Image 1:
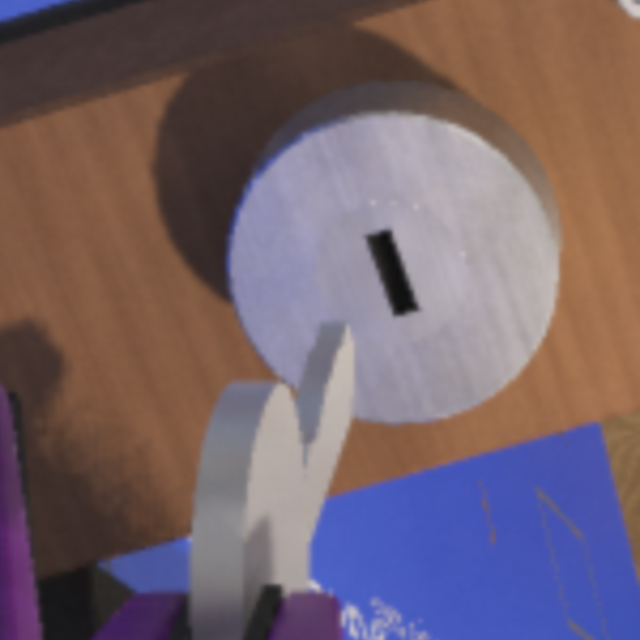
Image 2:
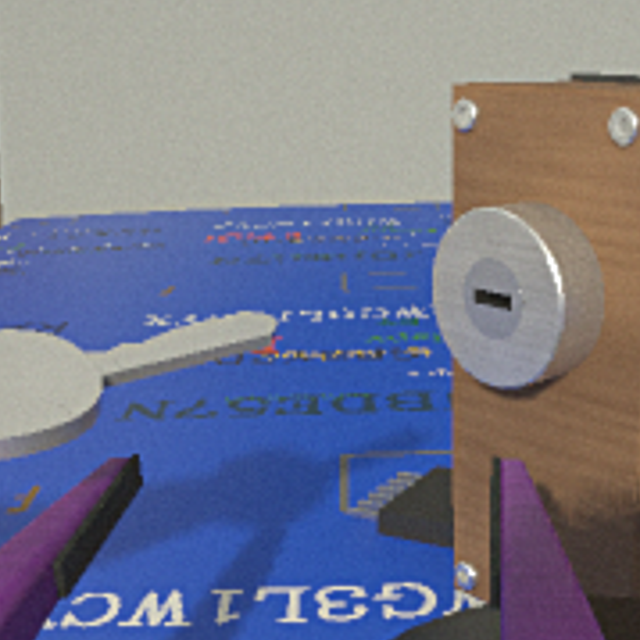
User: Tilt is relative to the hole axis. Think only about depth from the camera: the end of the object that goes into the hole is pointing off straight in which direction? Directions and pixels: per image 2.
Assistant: Toward the camera
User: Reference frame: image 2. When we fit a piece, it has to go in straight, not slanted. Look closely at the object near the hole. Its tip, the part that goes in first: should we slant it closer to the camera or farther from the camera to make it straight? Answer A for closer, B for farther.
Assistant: B
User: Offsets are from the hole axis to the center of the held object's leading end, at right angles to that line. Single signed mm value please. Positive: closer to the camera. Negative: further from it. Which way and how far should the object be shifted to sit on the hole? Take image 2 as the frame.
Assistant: 6.5
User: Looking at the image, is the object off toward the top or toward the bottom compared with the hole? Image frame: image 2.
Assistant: It's off toward the top of the image.
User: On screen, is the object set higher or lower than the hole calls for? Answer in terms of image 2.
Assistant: higher
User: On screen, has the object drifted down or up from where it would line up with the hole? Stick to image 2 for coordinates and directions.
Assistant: Up
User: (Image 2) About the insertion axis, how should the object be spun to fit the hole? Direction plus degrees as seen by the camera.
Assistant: CCW 17°
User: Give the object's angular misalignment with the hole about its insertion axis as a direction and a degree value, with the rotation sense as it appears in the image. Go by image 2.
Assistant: clockwise 17 deg
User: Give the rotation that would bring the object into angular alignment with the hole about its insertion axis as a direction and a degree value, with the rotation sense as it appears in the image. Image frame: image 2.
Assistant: anticlockwise 17 deg
